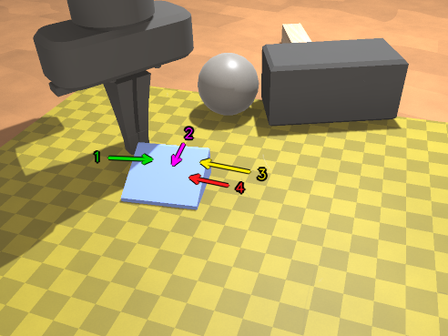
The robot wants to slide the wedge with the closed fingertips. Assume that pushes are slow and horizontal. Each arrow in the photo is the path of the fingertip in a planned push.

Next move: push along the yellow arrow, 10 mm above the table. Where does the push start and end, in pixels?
From (249, 171) to (201, 162)

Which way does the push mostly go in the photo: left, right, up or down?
left

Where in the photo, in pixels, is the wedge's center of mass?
(169, 173)

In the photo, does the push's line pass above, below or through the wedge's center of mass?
Above it

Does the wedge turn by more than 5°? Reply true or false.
true
